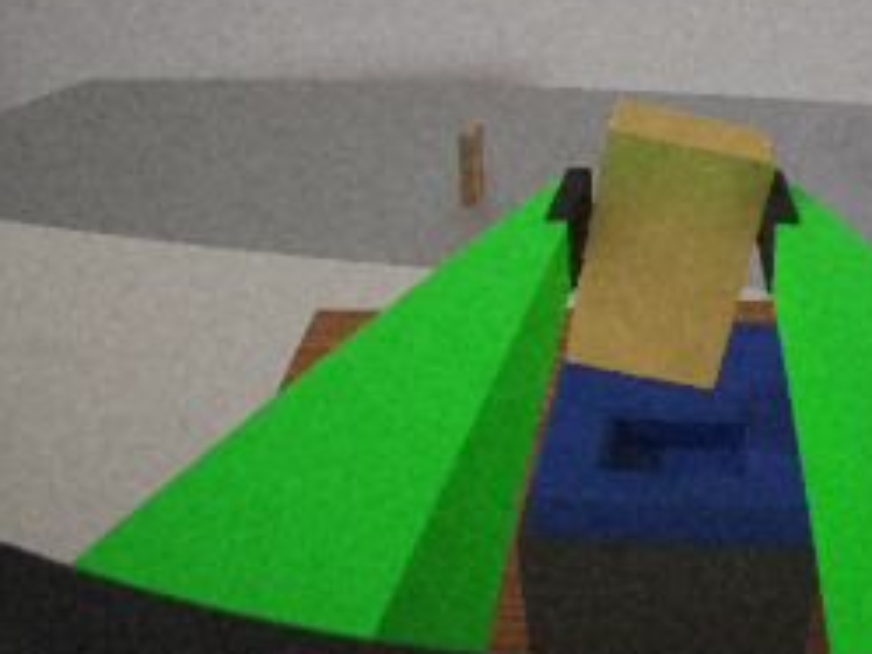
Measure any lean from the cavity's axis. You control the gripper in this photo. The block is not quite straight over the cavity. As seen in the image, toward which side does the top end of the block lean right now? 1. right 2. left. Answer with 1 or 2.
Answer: 1
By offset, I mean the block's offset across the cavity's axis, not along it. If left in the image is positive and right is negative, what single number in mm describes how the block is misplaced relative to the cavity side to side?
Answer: +9.5 mm
